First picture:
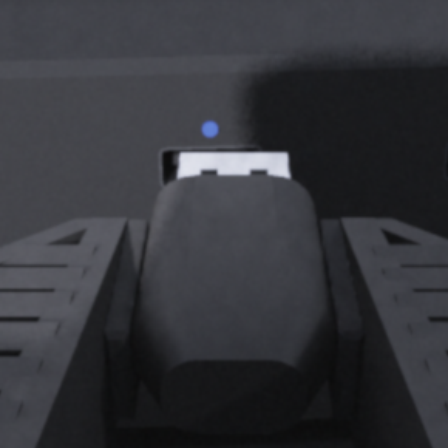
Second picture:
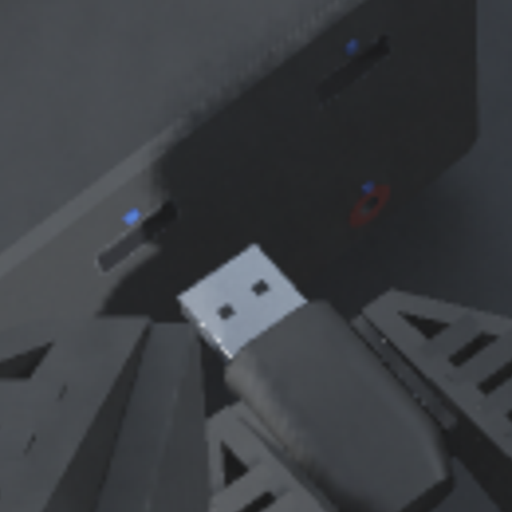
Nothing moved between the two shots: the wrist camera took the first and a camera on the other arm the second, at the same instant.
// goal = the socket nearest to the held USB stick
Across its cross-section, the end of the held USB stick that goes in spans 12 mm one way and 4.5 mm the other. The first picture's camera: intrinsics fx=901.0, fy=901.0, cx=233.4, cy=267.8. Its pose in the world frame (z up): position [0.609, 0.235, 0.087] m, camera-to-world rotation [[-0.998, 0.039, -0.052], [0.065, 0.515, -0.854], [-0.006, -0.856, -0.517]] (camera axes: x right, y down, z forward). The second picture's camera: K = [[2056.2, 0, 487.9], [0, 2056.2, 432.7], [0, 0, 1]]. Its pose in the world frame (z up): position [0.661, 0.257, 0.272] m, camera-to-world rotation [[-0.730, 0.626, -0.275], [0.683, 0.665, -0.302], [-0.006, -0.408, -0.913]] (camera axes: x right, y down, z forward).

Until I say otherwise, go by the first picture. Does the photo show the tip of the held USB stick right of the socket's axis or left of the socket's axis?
right
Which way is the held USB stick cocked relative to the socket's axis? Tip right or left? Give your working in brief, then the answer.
Tip at [233, 170]
30 mm back along its center line: [233, 318]
If it were straight, that would be at [257, 321]
The difference has a component of 22.6 px left
At about 11.93 px/mm, that's 22.6 / 11.93 = 1.9 mm
Its tail end leans asin(1.9 / 30) = 4° that way, so its tip points right
Answer: right
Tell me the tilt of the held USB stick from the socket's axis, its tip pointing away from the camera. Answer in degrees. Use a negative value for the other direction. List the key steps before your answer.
If it were straight, the held USB stick would be seen about 25° from end-on
It's seen about 24° from end-on
Its tail end leans 25 - 24 = 1° towards the camera, so its tip points away from the camera
Answer: +1
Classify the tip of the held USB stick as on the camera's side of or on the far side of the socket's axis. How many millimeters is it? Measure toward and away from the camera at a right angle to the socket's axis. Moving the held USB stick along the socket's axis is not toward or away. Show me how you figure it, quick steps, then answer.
The first picture: tip at [233, 170], socket at [211, 167]
The second picture: tip at [218, 277], socket at [137, 236]
Let g be the gap along the axis, d the offset away from the first picture's camera, and s the offset to the right in the first picture
s ≈ 2.7 mm
In the first picture it looks 0.6 mm out along the axis: 0.42 g + 0.91 d - 0.02 s = 0.6
In the second picture it looks 10.6 mm out along the axis: 0.88 g + 0.47 d + 0.06 s = 10.6
Solving: g = 15.2 mm, d = -6.3 mm
Answer: 6.3 mm to the camera's side
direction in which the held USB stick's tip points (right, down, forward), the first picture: [0.00, -0.51, 0.86]
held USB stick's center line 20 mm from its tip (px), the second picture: [315, 387]
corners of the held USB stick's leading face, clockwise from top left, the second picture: [177, 296], [254, 242], [258, 260], [182, 313]
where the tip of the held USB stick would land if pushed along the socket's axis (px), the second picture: [141, 201]
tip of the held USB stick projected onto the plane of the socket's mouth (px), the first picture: [226, 119]
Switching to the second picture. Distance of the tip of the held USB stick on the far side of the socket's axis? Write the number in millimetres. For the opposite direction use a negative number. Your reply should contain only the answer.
-5.9
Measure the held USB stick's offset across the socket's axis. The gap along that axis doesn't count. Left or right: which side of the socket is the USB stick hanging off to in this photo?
right
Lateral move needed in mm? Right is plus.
-3.6 mm
